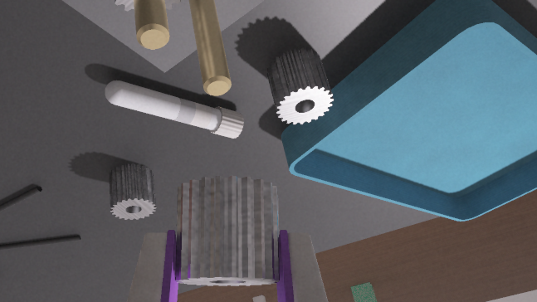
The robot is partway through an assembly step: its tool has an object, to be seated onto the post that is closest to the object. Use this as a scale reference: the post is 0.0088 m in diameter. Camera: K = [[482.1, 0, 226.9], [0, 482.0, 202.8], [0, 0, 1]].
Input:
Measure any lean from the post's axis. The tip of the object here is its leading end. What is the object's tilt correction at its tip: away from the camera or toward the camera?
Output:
The tip needs 13° away from the camera.
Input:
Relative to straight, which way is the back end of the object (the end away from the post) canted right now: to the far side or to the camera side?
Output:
Far side
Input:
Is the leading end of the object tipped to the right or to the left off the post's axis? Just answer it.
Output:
Right
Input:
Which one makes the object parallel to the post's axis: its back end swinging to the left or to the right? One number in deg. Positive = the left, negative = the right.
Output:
-10
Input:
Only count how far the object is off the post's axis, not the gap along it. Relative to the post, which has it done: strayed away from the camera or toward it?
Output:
toward
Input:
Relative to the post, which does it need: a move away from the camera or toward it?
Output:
away
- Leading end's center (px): (227, 190)
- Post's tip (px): (217, 88)
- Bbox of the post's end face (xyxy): [207, 80, 228, 95]
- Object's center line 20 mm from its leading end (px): (227, 269)
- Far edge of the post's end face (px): (219, 95)
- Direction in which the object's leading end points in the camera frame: [0.00, -0.97, 0.24]
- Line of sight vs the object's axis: 74 degrees
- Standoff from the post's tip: 40.6 mm
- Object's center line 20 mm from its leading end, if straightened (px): (240, 263)
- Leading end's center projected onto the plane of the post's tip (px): (206, 72)
